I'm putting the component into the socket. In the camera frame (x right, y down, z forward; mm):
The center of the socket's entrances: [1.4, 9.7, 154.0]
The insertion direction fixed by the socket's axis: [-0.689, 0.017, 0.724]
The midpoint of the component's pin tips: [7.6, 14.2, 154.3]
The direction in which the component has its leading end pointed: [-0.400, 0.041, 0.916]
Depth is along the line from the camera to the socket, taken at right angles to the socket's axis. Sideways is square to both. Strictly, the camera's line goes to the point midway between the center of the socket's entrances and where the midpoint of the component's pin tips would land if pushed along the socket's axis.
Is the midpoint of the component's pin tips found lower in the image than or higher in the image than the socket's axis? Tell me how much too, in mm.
4.1 mm lower
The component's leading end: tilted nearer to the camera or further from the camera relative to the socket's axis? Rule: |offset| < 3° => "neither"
further
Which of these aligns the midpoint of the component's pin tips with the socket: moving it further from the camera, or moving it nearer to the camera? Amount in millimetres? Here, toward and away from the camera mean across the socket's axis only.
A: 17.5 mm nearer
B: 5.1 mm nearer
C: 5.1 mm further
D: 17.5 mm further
B
